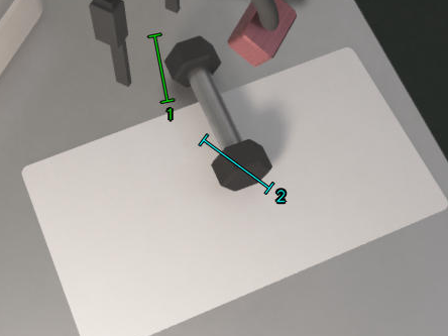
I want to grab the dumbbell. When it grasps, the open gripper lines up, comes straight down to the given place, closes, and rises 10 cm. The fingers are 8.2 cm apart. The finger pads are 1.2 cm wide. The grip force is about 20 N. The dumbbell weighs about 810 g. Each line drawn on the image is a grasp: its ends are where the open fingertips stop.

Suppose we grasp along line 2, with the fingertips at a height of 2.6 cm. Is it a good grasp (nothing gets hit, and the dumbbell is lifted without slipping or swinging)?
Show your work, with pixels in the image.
Open fingertips: (203, 140) and (269, 188)
Way in: clear.
The fingers overlap it by 2.2 cm from their tips.
Width at the pads: 4.7 cm
Once gripped, the pads press on it about 20° from head-on.
Weight: about 810 g
Center of mass: (216, 112), 6.2 cm horizontally from the middle of where it's gripped
That's more twist than the pads can resist.
Answer: No.
